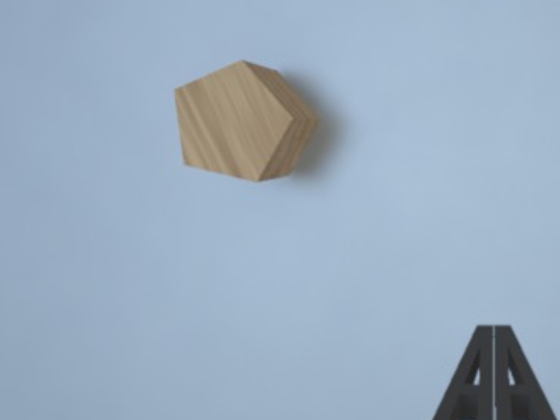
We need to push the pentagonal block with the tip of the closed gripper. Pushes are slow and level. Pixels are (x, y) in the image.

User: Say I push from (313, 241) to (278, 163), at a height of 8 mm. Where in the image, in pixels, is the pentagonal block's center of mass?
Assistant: (249, 124)

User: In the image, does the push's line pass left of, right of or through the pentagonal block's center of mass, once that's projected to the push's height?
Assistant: Through it

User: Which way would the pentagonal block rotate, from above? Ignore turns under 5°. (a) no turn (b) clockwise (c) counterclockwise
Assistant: a
